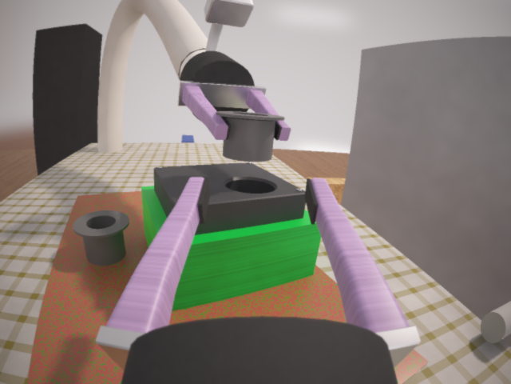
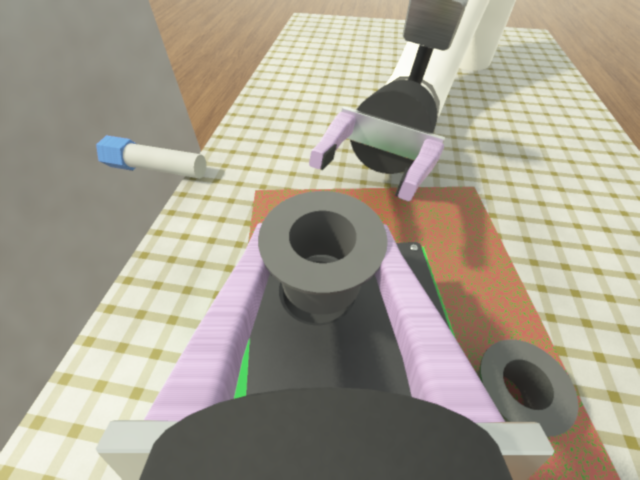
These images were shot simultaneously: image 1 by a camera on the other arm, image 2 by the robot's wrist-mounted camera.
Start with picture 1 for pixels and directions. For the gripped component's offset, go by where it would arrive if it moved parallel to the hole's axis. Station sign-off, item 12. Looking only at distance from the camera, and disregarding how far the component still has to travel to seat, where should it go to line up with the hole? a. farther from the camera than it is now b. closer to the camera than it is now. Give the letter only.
b
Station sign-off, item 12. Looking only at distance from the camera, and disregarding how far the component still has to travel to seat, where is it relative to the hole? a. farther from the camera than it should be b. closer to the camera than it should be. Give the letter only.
a
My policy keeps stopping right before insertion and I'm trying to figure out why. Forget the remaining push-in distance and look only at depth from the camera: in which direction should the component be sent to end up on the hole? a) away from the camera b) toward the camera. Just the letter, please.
b
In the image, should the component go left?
No
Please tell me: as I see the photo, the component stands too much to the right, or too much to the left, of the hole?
Too much to the left
